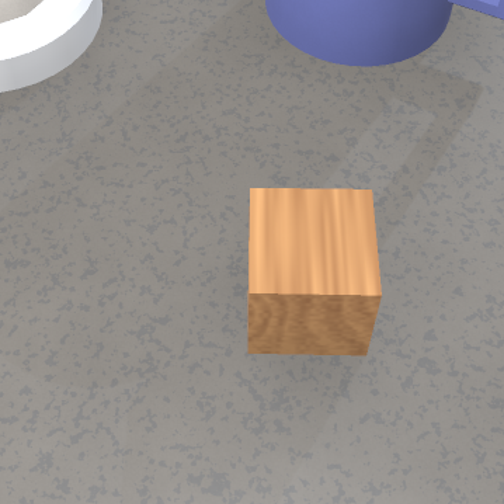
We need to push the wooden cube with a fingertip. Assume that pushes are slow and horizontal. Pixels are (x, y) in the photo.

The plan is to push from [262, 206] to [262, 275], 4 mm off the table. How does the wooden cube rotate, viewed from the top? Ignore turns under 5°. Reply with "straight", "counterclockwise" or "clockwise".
counterclockwise
